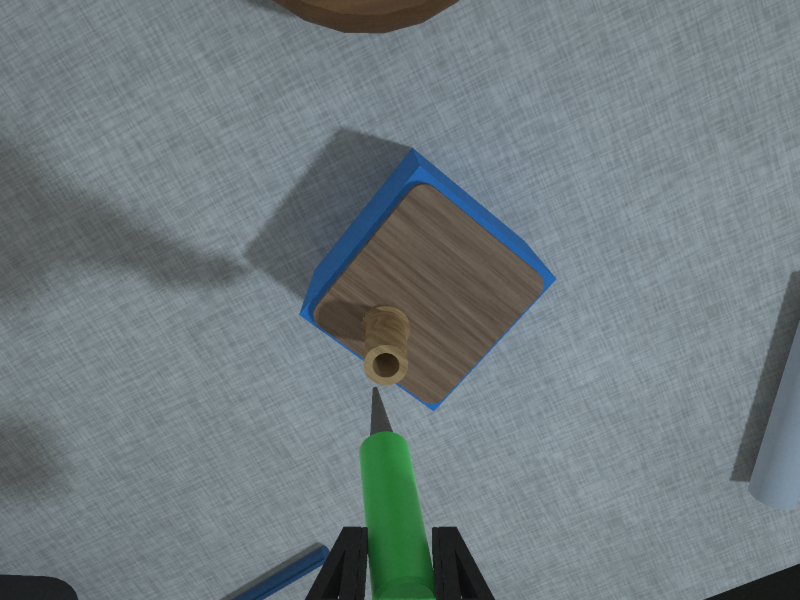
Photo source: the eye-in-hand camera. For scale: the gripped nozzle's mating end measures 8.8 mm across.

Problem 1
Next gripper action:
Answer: Swing the gripped nozzle's rear end 5° to the left and 7° nearer to the camera, pivoting on its tip. Move the gripped nozzle 3.7 mm to the right and 7.6 mm nearer to the camera. Then push it straight in.

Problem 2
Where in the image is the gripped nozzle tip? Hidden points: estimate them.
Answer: [375, 388]

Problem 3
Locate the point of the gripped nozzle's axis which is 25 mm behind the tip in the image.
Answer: [381, 434]

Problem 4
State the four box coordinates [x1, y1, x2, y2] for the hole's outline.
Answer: [372, 353, 399, 377]

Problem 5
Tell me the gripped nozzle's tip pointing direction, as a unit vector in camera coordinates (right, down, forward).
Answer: [-0.12, -0.45, 0.89]

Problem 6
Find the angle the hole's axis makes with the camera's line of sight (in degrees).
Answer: 25

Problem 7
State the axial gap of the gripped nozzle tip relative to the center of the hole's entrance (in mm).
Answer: 2.7

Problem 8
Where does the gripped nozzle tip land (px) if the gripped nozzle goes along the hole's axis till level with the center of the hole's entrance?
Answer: [375, 385]
